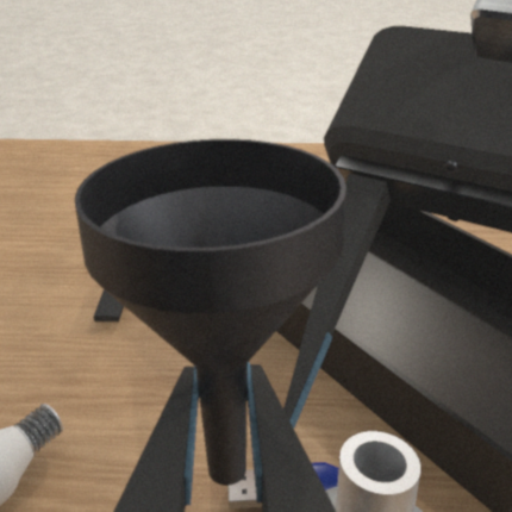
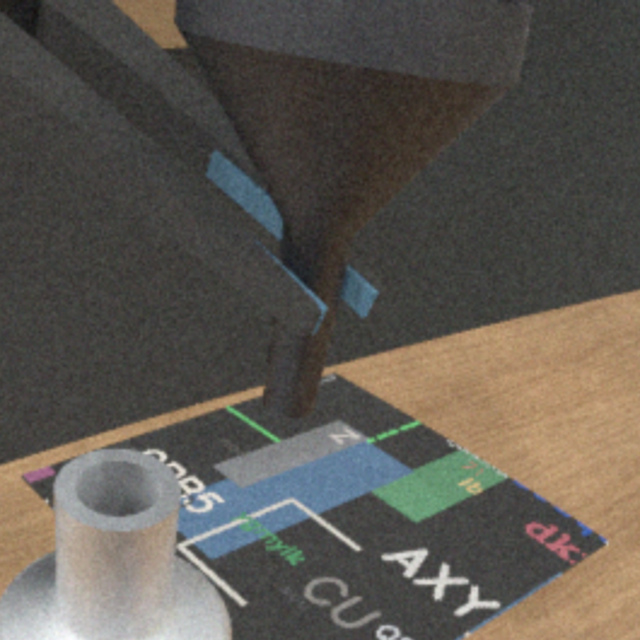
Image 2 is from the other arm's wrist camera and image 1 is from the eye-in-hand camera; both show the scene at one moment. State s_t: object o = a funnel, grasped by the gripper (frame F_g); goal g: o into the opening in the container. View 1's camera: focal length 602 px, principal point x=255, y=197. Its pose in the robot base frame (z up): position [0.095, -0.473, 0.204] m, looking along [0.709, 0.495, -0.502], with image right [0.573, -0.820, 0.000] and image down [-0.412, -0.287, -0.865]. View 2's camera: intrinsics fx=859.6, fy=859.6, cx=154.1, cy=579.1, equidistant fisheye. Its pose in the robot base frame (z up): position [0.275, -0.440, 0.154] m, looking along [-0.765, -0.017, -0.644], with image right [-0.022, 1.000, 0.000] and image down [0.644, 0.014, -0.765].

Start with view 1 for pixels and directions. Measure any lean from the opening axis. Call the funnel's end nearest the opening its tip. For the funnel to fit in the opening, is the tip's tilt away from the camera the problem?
Yes
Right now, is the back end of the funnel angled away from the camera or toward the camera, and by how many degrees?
Toward the camera, 3 degrees
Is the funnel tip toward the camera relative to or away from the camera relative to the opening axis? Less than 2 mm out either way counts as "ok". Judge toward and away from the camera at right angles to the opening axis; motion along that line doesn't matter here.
Toward
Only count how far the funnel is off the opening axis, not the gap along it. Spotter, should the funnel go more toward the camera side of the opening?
No
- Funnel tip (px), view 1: x=227, y=469
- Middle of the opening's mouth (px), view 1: x=379, y=461
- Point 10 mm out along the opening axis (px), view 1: x=384, y=425
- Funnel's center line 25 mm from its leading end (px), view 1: x=222, y=376
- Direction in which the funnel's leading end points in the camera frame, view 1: [0.02, 0.90, 0.43]
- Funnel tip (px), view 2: x=288, y=404
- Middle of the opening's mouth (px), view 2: x=117, y=487
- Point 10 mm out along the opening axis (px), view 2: x=120, y=428
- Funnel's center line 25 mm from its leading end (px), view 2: x=314, y=255
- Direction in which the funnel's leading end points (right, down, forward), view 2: [-0.06, 0.72, 0.69]
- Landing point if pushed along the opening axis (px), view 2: x=287, y=408
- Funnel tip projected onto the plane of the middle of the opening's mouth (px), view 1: x=227, y=472
